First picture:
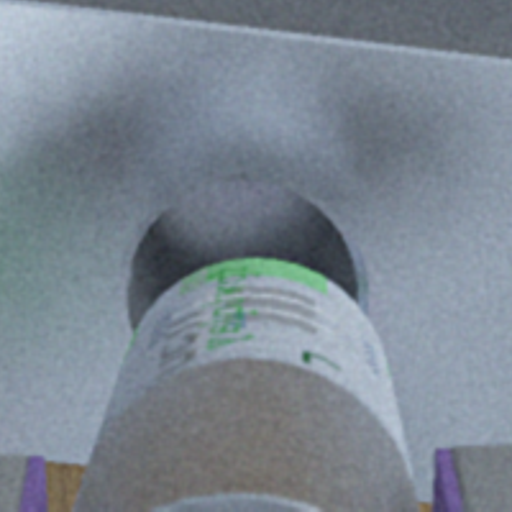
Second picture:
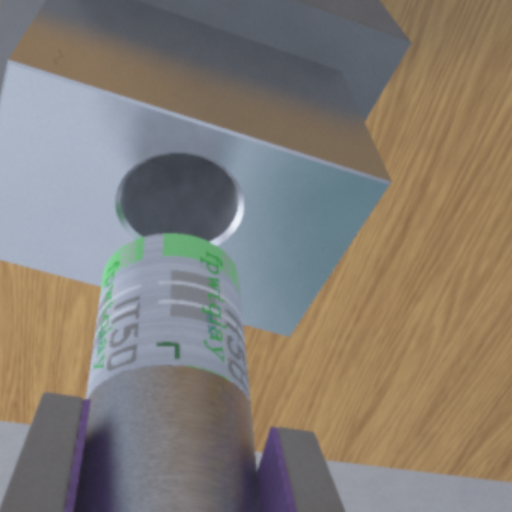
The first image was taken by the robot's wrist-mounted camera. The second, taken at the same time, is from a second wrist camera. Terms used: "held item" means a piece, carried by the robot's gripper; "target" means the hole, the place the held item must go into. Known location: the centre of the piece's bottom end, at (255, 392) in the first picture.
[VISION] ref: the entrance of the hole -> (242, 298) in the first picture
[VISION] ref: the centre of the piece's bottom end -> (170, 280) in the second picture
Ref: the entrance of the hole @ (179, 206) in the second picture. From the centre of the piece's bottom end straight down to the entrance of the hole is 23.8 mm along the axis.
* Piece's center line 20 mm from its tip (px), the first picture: (250, 486)
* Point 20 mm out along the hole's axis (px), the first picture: (243, 374)
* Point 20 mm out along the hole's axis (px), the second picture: (176, 268)
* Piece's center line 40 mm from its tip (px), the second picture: (166, 500)
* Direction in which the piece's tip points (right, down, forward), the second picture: [0.00, -0.60, 0.80]
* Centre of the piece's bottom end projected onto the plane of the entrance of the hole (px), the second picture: (174, 204)
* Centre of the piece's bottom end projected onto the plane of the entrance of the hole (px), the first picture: (252, 299)

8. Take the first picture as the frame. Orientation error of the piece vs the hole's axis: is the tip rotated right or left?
Right

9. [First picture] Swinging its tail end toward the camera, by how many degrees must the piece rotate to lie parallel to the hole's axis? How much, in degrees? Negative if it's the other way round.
-4

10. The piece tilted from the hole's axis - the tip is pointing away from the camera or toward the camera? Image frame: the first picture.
Away
